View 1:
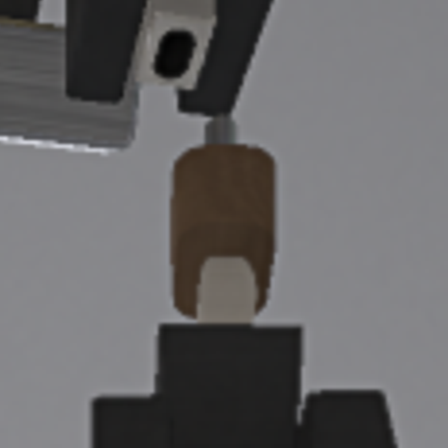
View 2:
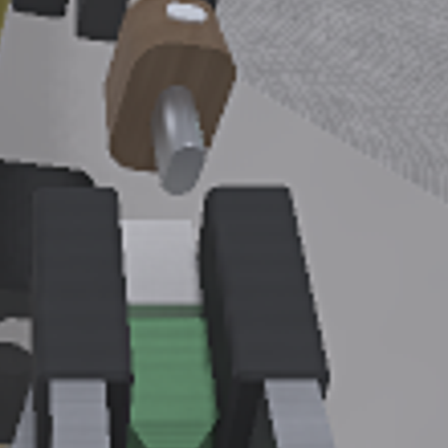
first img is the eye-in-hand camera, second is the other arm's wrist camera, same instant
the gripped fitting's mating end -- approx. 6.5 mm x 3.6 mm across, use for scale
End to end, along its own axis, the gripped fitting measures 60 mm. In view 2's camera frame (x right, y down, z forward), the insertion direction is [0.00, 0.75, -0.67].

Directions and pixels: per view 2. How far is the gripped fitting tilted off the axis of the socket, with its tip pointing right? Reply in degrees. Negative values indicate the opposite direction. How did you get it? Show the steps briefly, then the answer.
Tip at (183,171)
20 mm back along its center line: (157,49)
If it were straight, that would be at (166,46)
The difference has a component of 9.3 px left
At about 9.46 px/mm, that's 9.3 / 9.46 = 1.0 mm
Its back end leans asin(1.0 / 20) = 3° that way, so its tip points right
Answer: 3
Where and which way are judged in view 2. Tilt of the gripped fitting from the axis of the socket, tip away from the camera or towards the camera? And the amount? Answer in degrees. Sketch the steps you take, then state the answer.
Tip at (183,171)
20 mm back along its center line: (157,49)
If it were straight, that would be at (166,46)
The difference has a component of 1.3 px away from the camera
At about 7.64 px/mm, that's 1.3 / 7.64 = 0.2 mm
Its back end leans asin(0.2 / 20) = 1° that way, so its tip points towards the camera
Answer: 1 degree towards
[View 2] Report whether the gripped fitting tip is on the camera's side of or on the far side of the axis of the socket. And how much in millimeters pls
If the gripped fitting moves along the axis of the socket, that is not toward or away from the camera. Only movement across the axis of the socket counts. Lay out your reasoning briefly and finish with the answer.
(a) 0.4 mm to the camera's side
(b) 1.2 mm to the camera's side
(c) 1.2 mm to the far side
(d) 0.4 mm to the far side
View 2: tip at (183,171), socket at (146,256)
View 1: tip at (219,137), socket at (174,54)
Let g be the gap along the axis, d the offset away from view 2's camera, and s the offset to the right in view 2
s ≈ 4.3 mm
In view 2 it looks 7.8 mm out along the axis: 0.71 g - 0.7 d + 0.02 s = 7.8
In view 1 it looks 4.4 mm across the axis (right is positive): 0.44 d + 0.9 s = 4.4
Solving: g = 12.1 mm, d = 1.2 mm
Answer: c
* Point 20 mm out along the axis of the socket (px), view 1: (182,192)
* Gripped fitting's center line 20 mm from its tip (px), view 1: (223,283)
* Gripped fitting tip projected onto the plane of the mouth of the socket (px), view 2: (195,259)
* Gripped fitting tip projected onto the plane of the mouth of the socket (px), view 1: (213,57)
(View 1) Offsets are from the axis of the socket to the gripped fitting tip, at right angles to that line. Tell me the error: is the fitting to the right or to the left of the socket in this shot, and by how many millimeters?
To the right, 4.4 millimeters
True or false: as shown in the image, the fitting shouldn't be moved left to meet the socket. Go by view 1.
False
